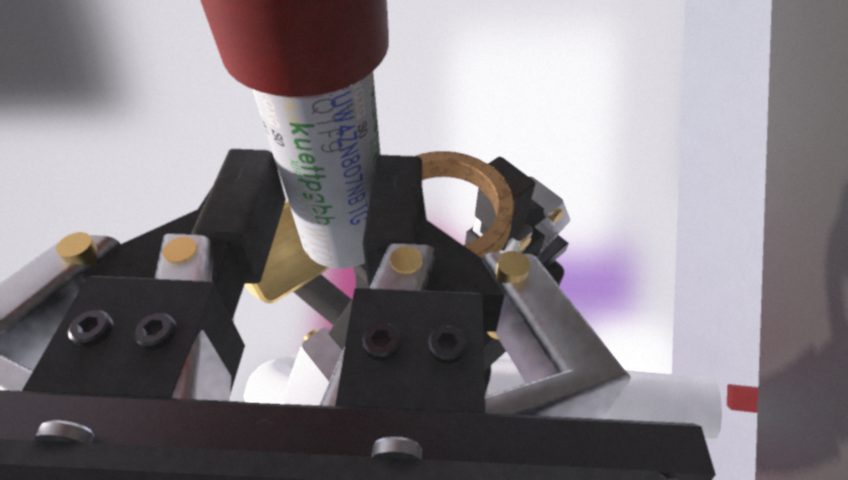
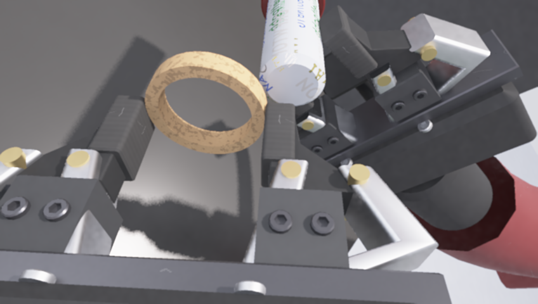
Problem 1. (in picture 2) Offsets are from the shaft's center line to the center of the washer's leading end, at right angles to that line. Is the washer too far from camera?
Yes
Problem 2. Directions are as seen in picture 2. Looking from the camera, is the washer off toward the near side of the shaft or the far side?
Far side
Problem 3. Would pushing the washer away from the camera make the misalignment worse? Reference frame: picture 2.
Yes
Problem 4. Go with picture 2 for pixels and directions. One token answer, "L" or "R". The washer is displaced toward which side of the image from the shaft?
L
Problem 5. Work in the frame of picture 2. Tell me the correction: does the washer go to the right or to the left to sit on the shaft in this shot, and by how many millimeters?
To the right, 22.4 millimeters
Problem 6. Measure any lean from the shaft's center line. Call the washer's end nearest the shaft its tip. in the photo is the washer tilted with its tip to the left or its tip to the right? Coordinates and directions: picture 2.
right
